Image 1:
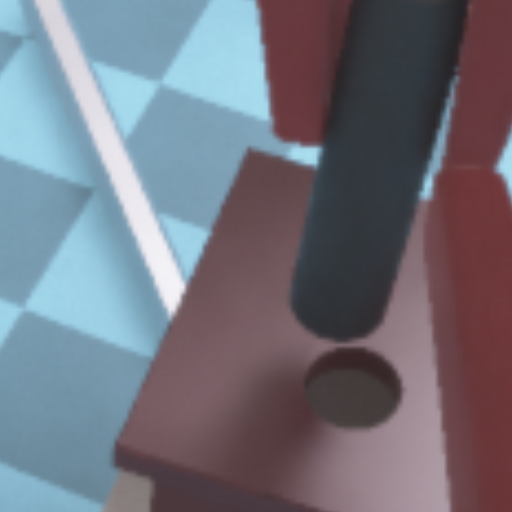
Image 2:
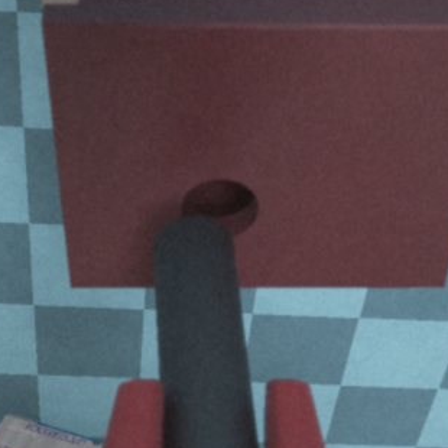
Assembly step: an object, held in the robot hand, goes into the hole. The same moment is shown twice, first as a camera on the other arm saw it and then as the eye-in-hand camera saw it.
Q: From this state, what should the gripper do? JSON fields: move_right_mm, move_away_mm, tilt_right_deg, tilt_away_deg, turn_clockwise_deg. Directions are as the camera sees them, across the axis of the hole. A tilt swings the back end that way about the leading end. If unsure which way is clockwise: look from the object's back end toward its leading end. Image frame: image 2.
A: {"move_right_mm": 3.5, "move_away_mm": 3.0, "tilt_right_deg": -3, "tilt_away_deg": 0, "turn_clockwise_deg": 0}
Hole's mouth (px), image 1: (353, 387)
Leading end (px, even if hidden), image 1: (336, 306)
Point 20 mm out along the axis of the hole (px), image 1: (377, 271)
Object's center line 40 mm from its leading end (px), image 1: (407, 25)
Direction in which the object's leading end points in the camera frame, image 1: [-0.07, 0.69, 0.72]
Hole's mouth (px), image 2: (219, 209)
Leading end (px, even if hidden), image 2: (192, 240)
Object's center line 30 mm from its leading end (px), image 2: (209, 440)
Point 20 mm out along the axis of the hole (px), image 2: (224, 323)
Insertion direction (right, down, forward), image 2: [-0.03, -0.73, 0.68]
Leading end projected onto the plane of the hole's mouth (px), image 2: (192, 192)
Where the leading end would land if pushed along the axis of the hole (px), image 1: (328, 356)
